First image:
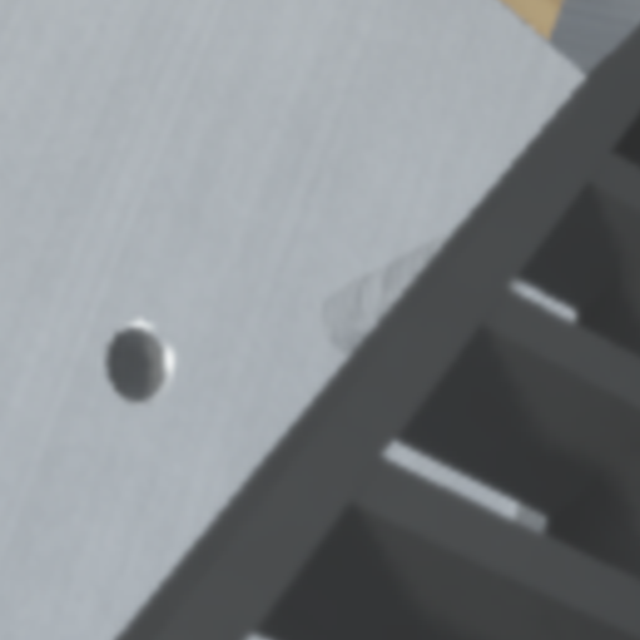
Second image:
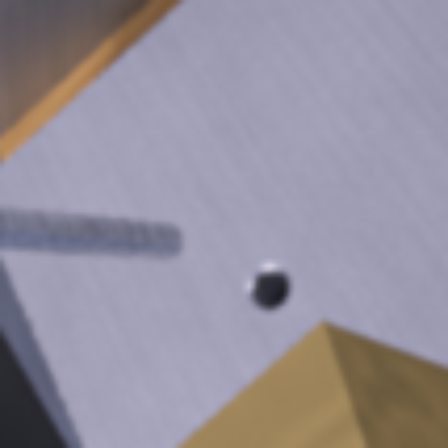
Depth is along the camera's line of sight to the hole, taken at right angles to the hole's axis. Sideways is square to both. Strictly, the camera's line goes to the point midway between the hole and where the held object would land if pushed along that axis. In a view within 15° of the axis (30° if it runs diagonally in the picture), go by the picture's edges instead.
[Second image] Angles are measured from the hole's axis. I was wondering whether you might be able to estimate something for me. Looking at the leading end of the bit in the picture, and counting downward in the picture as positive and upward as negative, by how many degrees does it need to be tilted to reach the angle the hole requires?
+13°
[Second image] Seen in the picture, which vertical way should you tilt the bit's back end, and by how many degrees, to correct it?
Up, 13°
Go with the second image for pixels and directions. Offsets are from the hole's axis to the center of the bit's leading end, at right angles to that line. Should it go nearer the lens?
Yes
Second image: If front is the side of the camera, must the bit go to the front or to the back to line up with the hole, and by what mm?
To the front, 0.7 mm.
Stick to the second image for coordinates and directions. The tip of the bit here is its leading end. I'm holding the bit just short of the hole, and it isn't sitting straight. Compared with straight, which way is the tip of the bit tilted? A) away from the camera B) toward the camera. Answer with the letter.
B
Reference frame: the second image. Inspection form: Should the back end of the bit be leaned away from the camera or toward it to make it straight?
The back end should be leaned 8° toward the camera.
